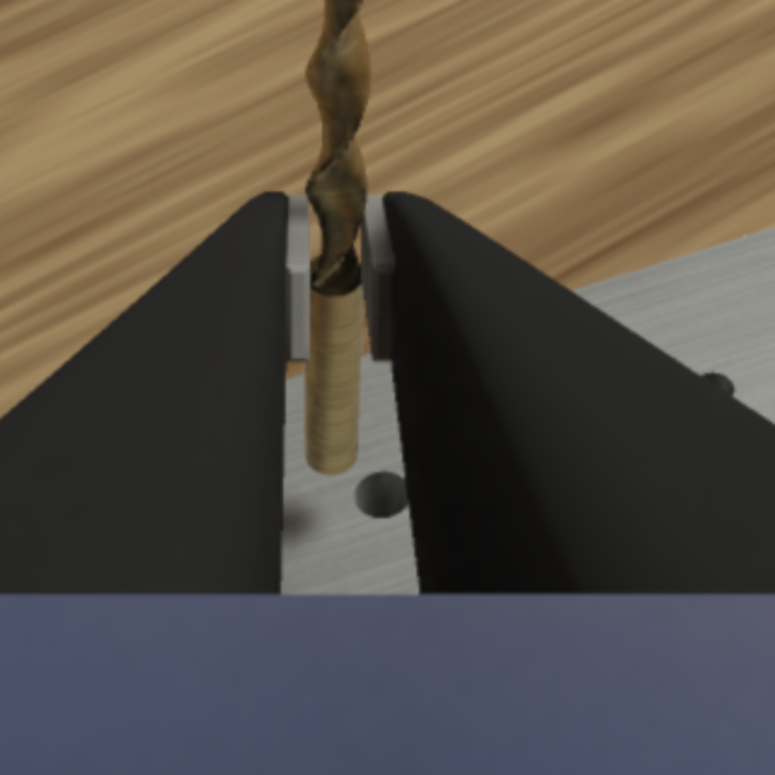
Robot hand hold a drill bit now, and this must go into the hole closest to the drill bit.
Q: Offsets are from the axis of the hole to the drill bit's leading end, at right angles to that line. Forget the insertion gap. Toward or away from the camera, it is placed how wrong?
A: Too much toward the camera

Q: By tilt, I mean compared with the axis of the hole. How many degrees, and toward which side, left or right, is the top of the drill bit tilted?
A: 6 degrees, right

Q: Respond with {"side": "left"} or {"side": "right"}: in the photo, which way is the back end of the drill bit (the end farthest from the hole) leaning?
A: {"side": "right"}

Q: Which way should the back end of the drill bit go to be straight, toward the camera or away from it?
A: Away from the camera, by 2°.

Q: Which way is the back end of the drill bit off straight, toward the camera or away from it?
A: Toward the camera, by 2°.

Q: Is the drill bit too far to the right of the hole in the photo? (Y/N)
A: N

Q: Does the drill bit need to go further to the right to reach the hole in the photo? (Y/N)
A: Y
